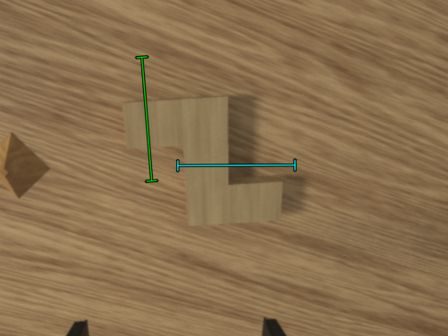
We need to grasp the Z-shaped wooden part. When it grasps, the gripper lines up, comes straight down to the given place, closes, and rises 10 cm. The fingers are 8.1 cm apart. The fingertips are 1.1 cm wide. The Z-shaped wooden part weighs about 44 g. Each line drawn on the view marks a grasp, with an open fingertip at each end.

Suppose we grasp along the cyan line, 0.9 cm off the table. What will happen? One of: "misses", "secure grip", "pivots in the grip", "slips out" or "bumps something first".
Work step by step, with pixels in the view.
Open fingertips: [177, 165] and [295, 165]
Way in: clear.
The fingers overlap it by 0.7 cm from their tips.
Width at the pads: 2.8 cm
Once gripped, the pads press on it head-on.
Weight: about 44 g
Center of mass: [205, 162], 0.2 cm horizontally from the middle of where it's gripped
The pads can hold that.
Answer: secure grip
